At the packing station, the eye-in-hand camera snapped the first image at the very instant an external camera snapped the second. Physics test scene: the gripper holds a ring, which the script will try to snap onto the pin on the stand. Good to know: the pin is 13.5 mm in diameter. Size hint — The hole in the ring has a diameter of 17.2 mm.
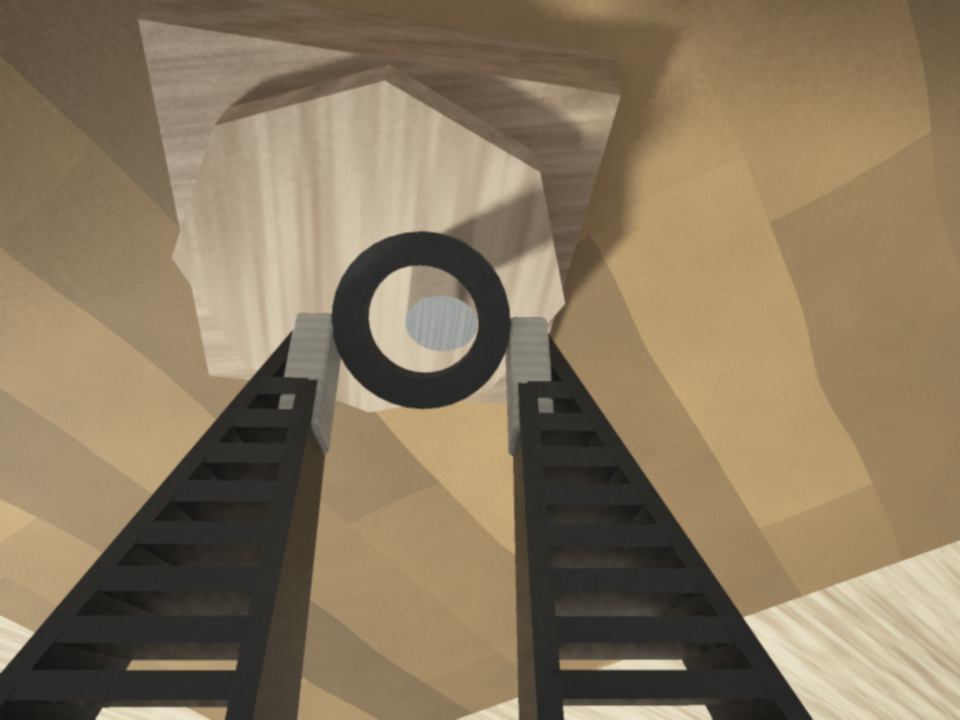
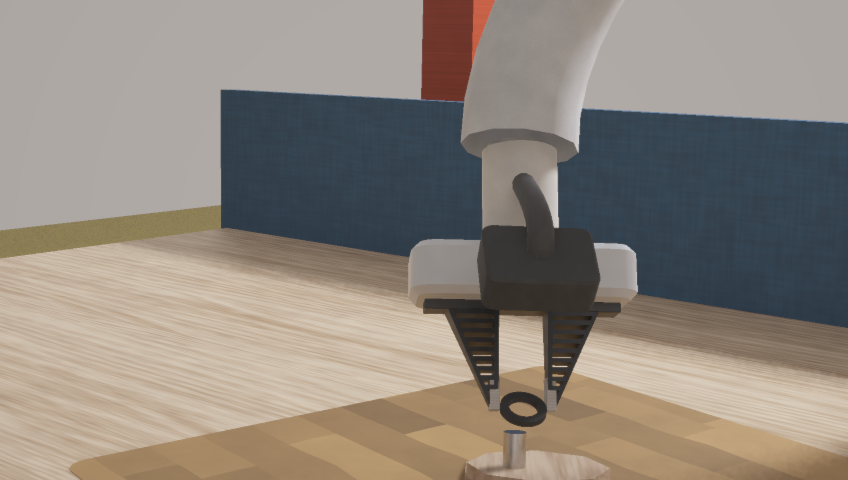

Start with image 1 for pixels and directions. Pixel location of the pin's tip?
(441, 324)

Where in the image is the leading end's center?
(423, 319)

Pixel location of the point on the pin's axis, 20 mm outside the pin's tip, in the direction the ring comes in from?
(437, 402)

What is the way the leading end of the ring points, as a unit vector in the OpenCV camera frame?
[0.02, -0.23, 0.97]

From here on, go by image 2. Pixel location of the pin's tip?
(515, 431)

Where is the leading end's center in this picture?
(522, 412)

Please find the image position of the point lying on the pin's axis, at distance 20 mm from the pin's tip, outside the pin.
(516, 397)

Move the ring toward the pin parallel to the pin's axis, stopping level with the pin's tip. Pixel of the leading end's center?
(521, 436)

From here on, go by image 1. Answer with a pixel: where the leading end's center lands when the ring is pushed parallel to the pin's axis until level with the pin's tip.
(428, 268)

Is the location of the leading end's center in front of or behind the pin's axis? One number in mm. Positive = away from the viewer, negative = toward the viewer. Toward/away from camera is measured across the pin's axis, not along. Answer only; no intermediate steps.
-12

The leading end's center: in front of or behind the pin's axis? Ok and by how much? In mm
12 mm in front

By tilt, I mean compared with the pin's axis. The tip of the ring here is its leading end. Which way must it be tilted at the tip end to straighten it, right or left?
left

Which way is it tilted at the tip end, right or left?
right

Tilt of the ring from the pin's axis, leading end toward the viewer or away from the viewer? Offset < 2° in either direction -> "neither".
Away

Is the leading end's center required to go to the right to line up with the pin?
Yes

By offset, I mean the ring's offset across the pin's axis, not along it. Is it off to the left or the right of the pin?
left

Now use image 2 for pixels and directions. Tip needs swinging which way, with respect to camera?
Toward the camera.

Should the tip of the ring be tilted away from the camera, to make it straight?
No
